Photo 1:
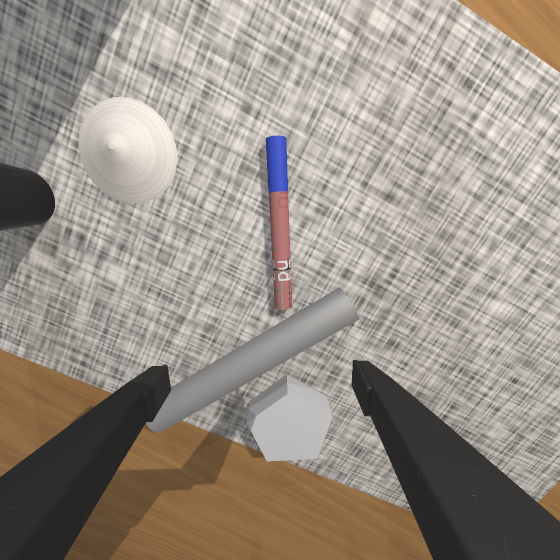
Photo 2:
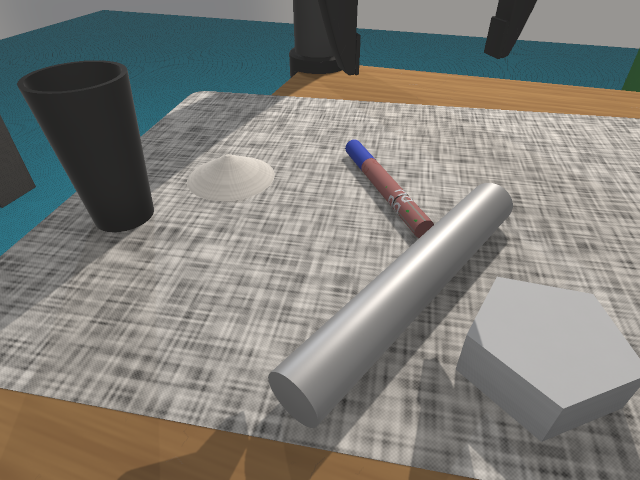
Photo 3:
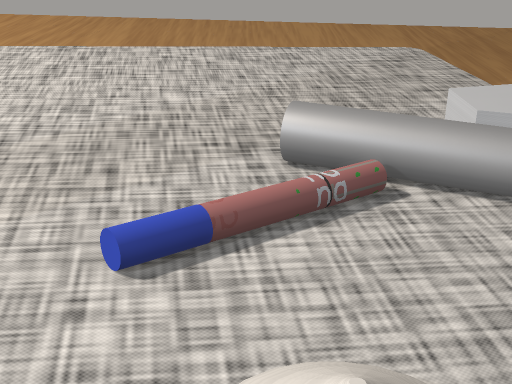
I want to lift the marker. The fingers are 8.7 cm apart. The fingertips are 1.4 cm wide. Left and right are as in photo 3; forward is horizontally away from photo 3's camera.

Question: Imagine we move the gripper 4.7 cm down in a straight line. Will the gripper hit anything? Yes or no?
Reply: No
